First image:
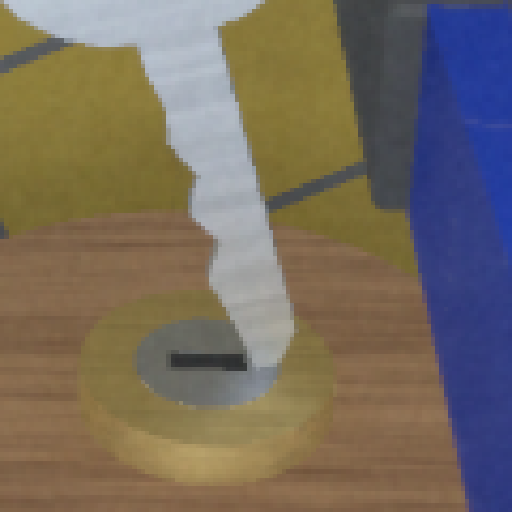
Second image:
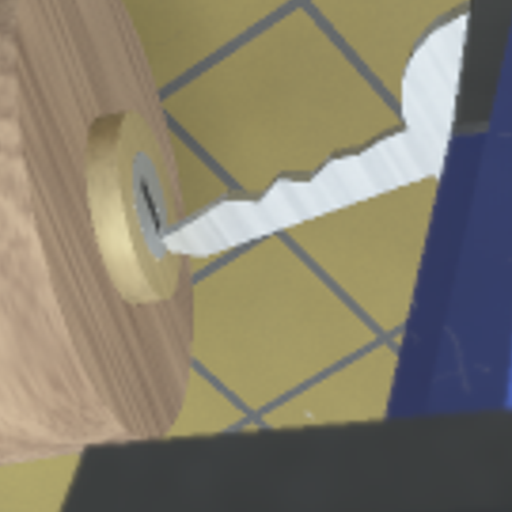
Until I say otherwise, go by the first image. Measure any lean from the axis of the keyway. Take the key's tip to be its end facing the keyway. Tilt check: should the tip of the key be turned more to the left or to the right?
left
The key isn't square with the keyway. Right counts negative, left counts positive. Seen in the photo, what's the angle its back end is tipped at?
15°
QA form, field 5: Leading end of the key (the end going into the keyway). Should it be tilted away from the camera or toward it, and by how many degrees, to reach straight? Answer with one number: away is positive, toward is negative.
-8°
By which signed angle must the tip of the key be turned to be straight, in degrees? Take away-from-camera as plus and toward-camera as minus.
-8°
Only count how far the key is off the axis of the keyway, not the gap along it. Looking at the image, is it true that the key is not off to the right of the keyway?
No
